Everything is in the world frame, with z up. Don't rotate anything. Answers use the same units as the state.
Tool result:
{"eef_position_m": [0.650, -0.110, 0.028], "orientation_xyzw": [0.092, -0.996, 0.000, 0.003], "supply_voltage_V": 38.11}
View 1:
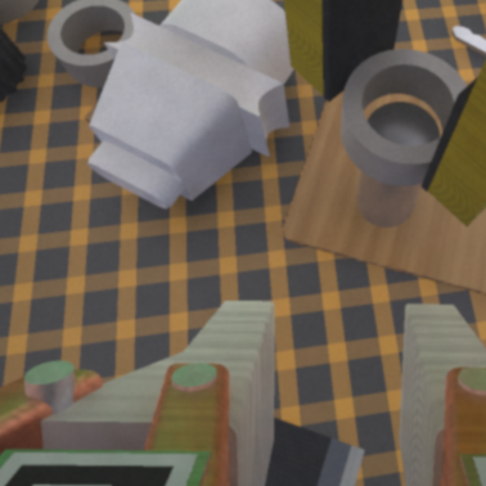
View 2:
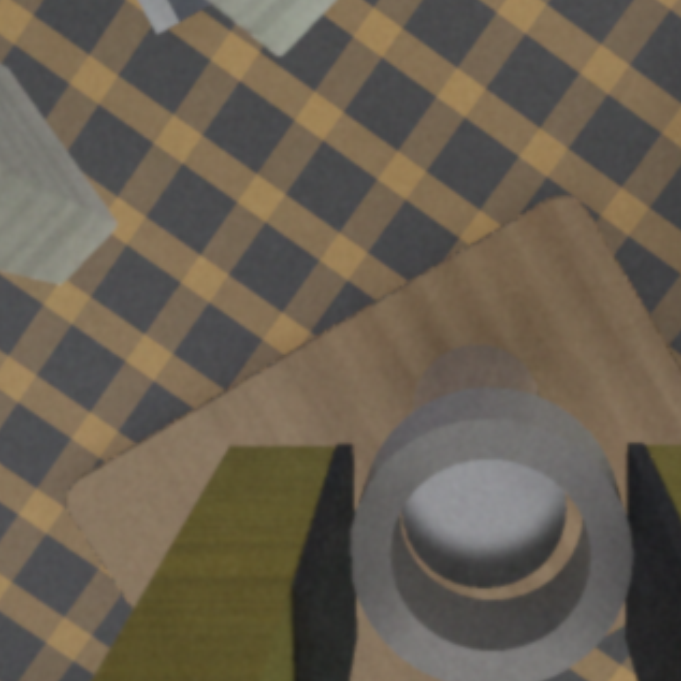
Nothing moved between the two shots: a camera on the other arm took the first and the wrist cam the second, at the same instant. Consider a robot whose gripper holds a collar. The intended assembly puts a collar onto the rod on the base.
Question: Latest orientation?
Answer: [0.092, -0.996, 0.000, 0.003]
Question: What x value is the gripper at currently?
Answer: 0.650 m
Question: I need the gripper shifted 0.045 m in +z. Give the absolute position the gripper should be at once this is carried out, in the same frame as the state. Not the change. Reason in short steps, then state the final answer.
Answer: Now at [0.650, -0.110, 0.028]
Move by [0.000, 0.000, 0.045]
x: 0.650 + 0.000 = 0.650
y: -0.110 + 0.000 = -0.110
z: 0.028 + 0.045 = 0.073
Answer: [0.650, -0.110, 0.073]
